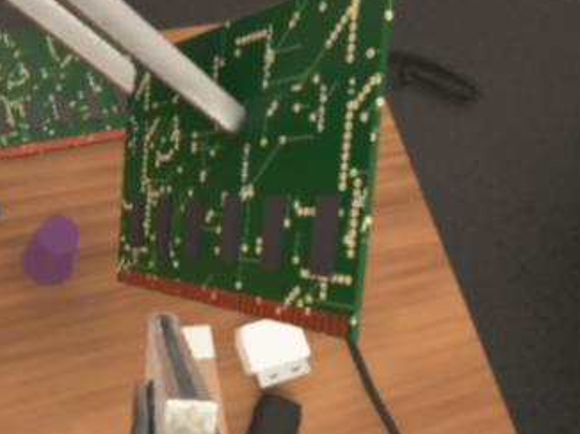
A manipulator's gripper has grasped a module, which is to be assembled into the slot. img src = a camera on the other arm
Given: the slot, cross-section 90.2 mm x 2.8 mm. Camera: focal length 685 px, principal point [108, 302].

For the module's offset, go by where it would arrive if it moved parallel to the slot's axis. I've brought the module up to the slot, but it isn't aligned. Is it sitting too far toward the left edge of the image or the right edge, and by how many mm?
The right edge, 7.0 mm

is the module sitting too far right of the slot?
yes

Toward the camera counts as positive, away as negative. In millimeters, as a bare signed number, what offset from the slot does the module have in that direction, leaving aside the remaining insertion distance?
-9.9
